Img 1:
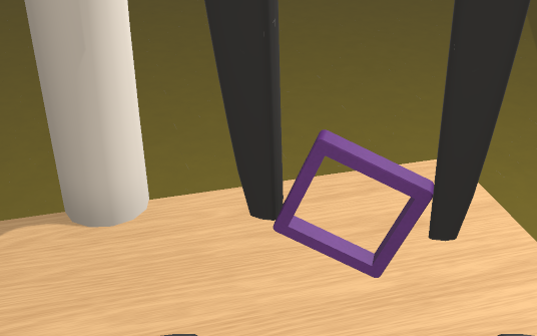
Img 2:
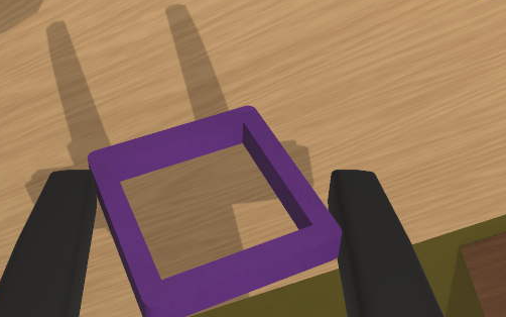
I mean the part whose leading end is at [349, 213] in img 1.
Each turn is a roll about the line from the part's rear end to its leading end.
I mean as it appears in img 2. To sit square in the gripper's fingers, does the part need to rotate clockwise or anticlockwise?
Clockwise
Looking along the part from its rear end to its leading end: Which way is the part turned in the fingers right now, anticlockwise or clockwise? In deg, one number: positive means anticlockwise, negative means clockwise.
23
